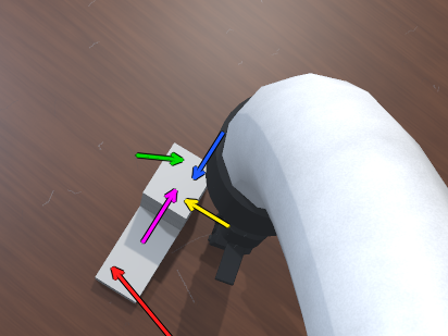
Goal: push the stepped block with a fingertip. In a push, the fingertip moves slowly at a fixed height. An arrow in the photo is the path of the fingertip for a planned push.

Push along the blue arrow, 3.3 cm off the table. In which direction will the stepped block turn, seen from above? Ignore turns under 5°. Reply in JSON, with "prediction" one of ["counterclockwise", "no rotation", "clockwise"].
{"prediction": "no rotation"}
